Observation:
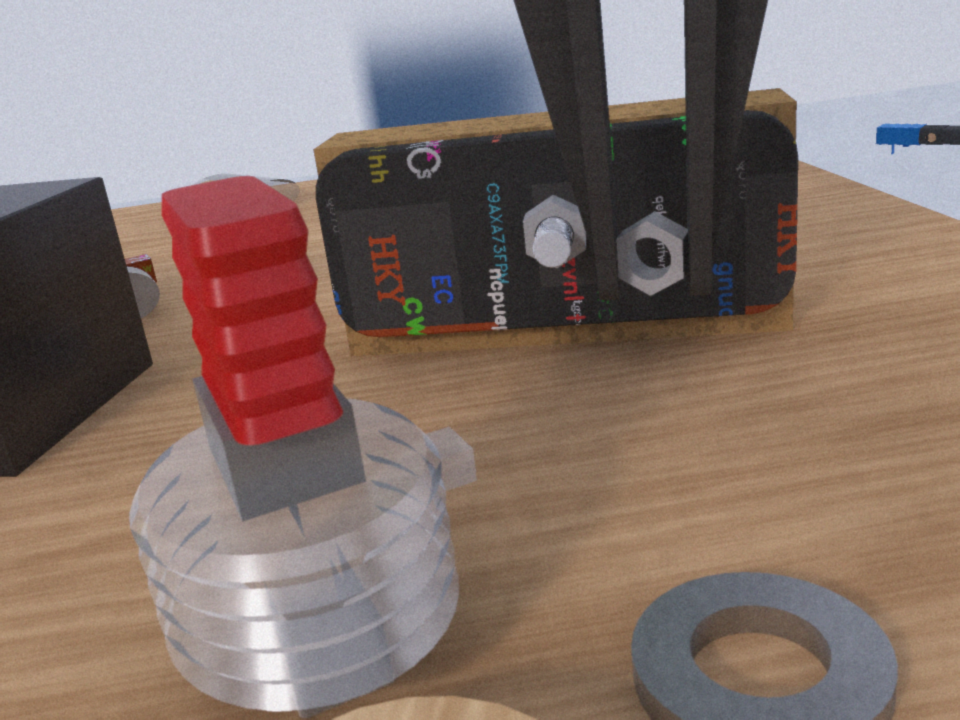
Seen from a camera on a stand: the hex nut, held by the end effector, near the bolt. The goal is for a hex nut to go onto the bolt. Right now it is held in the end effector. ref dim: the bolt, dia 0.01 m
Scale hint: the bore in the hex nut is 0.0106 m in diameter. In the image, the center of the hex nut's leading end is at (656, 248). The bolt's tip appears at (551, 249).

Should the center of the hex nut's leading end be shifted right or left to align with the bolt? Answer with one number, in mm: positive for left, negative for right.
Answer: 26
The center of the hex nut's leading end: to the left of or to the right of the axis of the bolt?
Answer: right
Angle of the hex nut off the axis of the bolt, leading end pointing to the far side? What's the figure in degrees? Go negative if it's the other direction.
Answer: -1.7
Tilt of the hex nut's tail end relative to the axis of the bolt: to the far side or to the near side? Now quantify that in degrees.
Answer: far side, 1.7°
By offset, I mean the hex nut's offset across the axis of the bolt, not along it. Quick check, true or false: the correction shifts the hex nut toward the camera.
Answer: False
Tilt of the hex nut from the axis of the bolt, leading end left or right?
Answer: right
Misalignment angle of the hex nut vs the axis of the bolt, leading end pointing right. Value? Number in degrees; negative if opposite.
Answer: 15.4
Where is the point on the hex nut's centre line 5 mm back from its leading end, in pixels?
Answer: (652, 254)
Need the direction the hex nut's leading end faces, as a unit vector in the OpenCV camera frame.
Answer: [0.39, -0.41, 0.82]
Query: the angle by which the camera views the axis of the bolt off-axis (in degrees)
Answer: 17.0°
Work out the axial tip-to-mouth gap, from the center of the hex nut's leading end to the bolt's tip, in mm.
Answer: 7 mm
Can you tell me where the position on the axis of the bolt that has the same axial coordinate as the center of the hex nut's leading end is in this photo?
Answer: (550, 258)
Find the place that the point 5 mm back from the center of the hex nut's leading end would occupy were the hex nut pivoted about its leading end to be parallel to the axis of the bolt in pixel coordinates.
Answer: (657, 254)
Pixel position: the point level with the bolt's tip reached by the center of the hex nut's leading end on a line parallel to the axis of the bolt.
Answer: (655, 239)
